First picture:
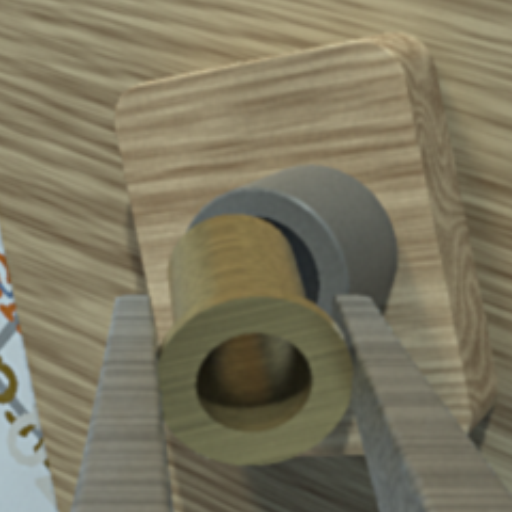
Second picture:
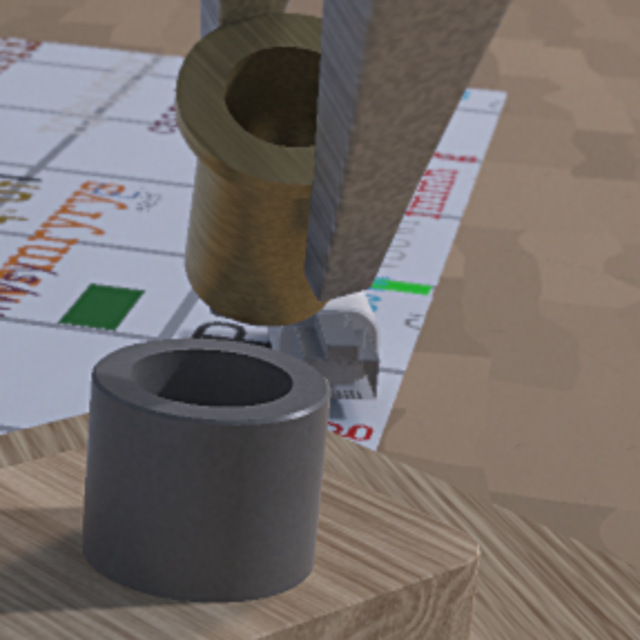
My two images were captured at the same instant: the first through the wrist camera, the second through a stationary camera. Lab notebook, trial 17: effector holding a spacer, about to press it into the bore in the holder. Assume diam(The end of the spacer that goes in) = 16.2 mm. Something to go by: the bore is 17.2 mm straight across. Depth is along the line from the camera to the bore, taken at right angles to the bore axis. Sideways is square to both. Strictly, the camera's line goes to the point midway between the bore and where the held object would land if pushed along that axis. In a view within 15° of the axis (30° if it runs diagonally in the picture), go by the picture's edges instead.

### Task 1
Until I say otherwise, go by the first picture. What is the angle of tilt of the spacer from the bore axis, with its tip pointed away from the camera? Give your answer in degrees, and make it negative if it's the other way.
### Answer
19
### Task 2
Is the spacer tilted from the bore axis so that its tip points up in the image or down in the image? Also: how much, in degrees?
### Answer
up, 28°
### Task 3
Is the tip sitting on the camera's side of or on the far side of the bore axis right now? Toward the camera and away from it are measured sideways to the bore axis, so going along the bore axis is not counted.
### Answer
camera's side
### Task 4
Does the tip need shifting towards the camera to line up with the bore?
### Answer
no
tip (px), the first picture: x=231, y=271
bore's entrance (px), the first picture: x=259, y=278
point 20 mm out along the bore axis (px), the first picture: x=193, y=315
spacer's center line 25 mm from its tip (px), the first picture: x=253, y=381
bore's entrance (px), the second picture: x=211, y=377
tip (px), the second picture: x=262, y=264
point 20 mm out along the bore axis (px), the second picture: x=225, y=192
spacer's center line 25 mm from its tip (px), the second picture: x=291, y=98
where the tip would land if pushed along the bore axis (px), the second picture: x=252, y=378
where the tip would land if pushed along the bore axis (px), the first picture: x=271, y=250
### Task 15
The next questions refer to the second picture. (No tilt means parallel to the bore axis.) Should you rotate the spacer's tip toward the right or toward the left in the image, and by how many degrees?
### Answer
Toward the right, 3°
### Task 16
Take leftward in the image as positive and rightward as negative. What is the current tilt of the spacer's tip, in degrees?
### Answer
3°
